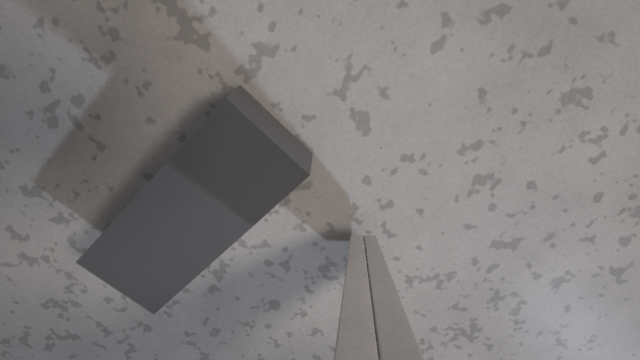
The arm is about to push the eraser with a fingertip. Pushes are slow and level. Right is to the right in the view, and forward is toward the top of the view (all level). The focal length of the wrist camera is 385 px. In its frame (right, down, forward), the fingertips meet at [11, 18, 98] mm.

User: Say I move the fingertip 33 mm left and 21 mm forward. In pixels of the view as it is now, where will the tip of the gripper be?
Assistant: [224, 176]

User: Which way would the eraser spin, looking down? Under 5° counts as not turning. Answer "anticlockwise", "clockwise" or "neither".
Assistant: anticlockwise
